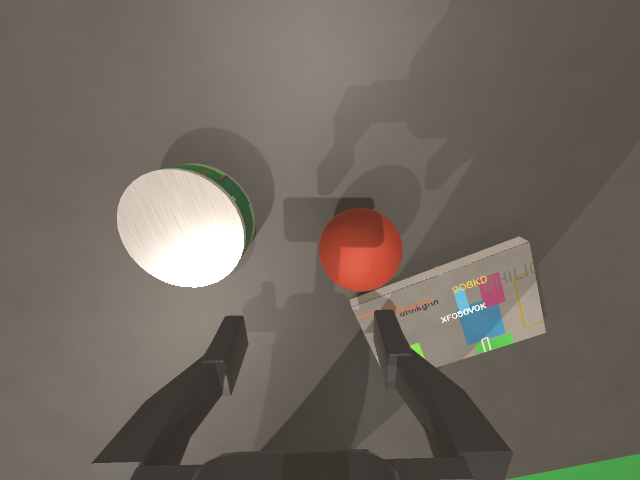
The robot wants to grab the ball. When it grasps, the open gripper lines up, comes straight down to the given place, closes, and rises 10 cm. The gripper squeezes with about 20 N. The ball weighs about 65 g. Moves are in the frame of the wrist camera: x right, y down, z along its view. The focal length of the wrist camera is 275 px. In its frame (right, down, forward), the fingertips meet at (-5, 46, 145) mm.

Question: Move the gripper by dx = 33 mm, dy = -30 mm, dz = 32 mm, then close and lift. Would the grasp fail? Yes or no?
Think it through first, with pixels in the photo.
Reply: Open fingertips: (310, 267) and (414, 262)
Their height above the table: 52 mm
Way in: clear.
The fingers overlap it by 7 mm from their tips.
They meet a corner or a slope.
That's too steep for friction to hold.
Answer: Yes

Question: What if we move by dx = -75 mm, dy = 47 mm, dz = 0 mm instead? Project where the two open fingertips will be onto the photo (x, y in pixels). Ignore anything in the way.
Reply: (105, 418) and (231, 414)

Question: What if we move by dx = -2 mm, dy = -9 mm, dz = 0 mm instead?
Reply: (241, 313) and (368, 308)

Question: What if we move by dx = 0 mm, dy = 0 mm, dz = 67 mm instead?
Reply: (269, 302) and (356, 298)

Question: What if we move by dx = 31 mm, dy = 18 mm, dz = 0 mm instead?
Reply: (304, 364) and (431, 360)

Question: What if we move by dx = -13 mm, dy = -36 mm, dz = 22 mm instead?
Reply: (235, 259) and (345, 255)

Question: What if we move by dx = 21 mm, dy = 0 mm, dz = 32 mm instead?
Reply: (291, 314) and (395, 310)

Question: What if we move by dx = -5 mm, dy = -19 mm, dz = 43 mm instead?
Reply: (255, 282) and (353, 278)

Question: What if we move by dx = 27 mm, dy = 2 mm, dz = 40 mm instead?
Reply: (301, 314) and (401, 310)
